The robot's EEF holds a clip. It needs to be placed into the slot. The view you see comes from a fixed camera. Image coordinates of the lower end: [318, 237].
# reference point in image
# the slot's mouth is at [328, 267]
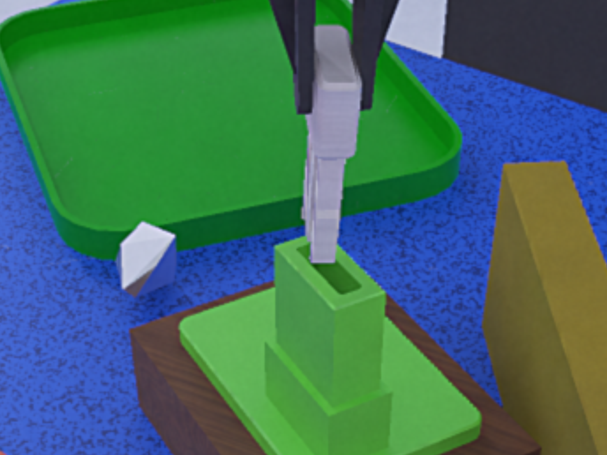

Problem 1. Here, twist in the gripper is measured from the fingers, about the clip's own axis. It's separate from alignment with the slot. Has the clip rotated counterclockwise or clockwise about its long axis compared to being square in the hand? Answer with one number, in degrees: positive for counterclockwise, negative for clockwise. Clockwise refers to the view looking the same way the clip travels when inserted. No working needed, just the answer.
0
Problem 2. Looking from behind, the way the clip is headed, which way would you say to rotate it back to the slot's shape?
Counterclockwise.
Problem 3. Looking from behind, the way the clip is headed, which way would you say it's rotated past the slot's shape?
Clockwise.
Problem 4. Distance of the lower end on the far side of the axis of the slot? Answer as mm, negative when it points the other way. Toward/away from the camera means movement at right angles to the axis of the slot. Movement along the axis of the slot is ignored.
4
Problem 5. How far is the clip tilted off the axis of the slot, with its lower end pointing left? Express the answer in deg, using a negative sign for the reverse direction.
4
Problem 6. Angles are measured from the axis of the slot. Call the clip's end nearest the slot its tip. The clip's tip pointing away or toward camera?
away
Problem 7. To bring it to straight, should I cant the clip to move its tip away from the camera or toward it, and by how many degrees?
Tip toward the camera, 2°
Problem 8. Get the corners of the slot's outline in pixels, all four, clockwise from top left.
[294, 248], [317, 240], [363, 287], [340, 295]
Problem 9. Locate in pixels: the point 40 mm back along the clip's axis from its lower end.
[333, 59]
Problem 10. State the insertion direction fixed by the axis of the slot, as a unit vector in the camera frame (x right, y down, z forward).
[0.02, 0.69, 0.72]
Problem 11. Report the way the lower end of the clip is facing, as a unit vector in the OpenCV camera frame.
[-0.04, 0.67, 0.74]
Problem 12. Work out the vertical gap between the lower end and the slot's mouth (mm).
5 mm
